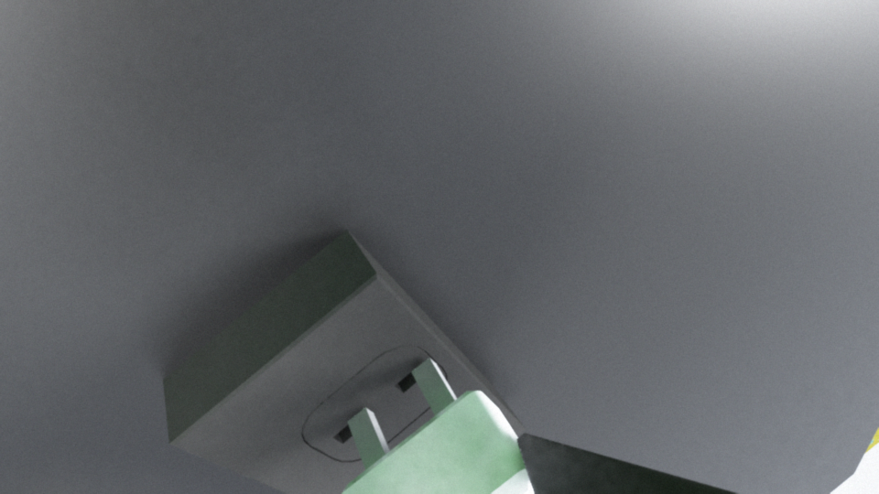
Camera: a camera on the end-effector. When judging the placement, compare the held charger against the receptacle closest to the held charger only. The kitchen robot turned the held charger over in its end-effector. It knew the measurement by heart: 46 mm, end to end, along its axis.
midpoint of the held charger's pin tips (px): [391, 391]
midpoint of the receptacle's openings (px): [378, 406]
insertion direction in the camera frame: [-0.45, -0.50, 0.74]
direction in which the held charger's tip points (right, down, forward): [-0.42, -0.53, 0.74]
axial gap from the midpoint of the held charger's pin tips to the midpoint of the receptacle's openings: 1 mm
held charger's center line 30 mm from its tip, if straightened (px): [441, 481]
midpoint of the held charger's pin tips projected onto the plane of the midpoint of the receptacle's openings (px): [390, 389]
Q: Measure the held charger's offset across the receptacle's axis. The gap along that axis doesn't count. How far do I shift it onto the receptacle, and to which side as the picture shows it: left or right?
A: 5 mm to the left
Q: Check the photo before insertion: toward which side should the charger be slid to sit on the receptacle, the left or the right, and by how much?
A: The left, 5 mm
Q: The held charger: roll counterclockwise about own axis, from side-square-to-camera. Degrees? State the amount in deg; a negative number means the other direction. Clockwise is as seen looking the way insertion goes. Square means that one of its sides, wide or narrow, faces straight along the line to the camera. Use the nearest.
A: 16
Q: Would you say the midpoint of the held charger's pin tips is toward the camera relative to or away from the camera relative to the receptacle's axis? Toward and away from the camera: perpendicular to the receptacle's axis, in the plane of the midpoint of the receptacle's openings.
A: toward
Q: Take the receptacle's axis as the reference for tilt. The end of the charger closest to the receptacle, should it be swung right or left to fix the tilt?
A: It should be swung left.
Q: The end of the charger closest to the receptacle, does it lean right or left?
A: It leans right.
